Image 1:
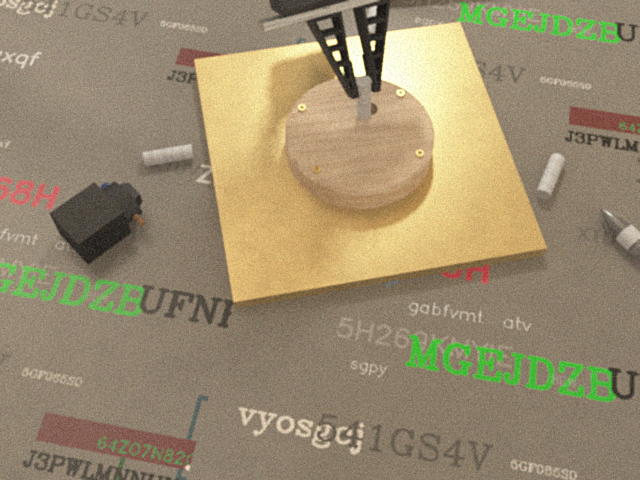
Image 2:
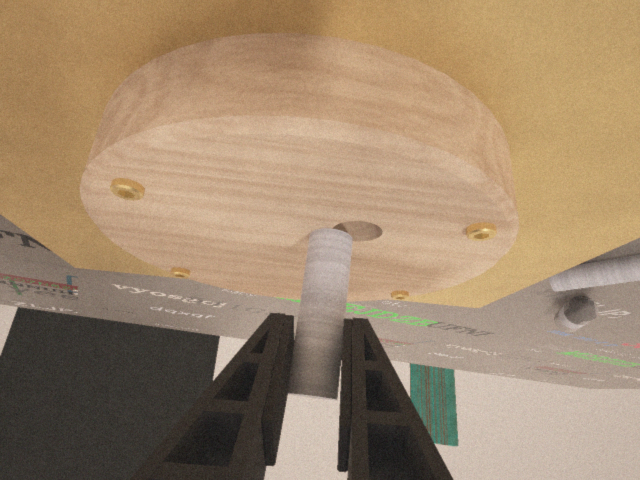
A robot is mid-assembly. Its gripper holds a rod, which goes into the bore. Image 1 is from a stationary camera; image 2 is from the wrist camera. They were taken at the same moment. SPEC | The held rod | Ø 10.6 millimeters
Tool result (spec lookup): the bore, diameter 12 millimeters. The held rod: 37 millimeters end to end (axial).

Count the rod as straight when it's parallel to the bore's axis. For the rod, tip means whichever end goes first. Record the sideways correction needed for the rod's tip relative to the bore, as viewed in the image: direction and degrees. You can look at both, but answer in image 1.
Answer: Left, 3.2°
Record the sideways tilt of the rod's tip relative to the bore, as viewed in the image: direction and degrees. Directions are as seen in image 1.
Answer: Right, 3.2°
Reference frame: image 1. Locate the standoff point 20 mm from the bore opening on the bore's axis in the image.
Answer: (371, 91)
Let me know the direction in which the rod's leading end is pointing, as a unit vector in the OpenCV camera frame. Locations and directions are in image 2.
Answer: [0.12, -0.91, 0.40]
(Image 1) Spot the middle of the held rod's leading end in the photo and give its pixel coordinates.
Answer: (363, 114)
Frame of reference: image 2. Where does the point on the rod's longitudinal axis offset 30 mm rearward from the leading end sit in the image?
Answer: (316, 364)
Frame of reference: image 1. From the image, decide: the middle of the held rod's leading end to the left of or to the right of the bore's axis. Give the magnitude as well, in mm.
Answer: left, 4 mm
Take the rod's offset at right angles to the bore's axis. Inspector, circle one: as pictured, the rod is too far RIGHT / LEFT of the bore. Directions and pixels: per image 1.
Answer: Left
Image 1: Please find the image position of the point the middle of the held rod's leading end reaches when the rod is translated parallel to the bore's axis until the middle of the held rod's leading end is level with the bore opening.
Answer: (363, 114)
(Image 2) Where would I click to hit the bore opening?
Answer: (357, 231)
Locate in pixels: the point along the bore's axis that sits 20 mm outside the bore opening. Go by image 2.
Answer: (354, 315)
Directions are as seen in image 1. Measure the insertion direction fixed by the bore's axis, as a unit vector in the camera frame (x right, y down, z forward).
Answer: [-0.01, 0.51, 0.86]
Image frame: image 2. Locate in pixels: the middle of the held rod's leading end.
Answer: (331, 237)
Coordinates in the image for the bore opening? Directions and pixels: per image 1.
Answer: (369, 108)
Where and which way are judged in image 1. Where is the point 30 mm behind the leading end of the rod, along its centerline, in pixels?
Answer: (363, 87)
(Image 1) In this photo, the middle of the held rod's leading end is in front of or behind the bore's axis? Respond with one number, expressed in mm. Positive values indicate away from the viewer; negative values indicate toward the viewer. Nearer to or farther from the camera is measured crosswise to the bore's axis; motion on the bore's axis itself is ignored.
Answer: -6
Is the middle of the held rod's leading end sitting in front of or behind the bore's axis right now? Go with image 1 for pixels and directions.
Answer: in front
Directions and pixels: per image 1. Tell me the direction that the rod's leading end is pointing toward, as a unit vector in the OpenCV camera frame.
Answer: [0.05, 0.51, 0.86]
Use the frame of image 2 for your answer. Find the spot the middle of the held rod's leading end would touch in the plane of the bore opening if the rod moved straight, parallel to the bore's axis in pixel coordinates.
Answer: (331, 236)
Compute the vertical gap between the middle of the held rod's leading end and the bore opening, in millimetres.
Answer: 0 mm
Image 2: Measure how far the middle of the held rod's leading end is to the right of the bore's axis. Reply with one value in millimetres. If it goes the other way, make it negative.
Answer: -6
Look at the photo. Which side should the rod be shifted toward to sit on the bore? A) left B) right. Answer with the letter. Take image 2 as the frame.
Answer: B
